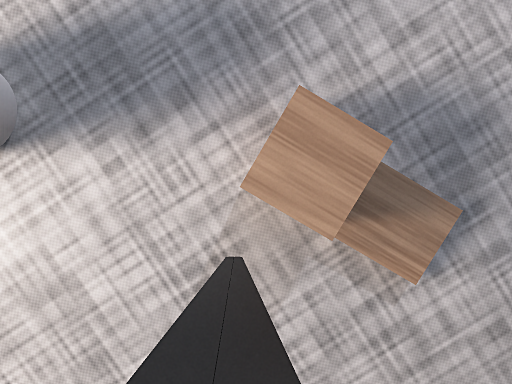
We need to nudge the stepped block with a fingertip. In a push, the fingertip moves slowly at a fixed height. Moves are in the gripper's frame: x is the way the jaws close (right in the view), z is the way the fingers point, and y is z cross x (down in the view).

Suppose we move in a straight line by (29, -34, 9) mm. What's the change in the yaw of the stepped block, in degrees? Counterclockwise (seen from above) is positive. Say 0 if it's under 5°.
-10

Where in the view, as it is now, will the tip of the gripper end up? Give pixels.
(296, 186)

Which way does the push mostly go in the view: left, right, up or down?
up

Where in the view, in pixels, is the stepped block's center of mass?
(326, 179)

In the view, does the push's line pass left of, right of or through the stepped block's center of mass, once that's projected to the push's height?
Left of it

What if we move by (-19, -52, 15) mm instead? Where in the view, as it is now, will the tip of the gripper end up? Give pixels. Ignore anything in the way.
(192, 145)

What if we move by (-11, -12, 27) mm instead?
(217, 214)
